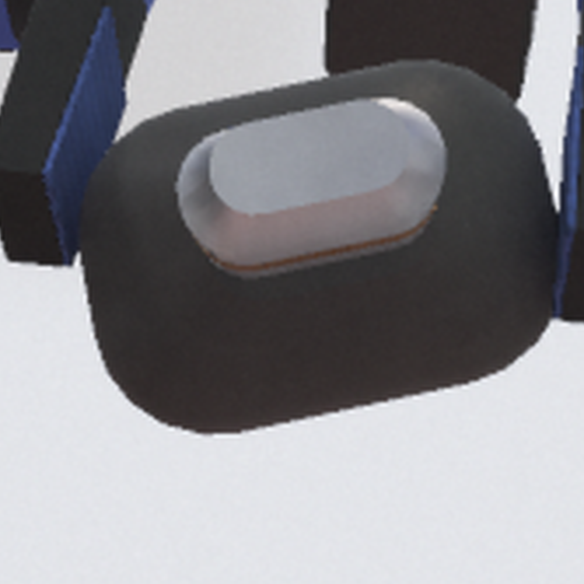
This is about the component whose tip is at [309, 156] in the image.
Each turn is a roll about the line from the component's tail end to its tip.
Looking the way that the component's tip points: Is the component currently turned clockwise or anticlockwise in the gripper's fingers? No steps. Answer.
clockwise
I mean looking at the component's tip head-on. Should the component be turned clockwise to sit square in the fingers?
yes
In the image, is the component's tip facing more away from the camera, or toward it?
toward
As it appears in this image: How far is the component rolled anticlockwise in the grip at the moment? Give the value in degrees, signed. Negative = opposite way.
19
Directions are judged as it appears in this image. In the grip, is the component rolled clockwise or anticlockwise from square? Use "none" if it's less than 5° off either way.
anticlockwise
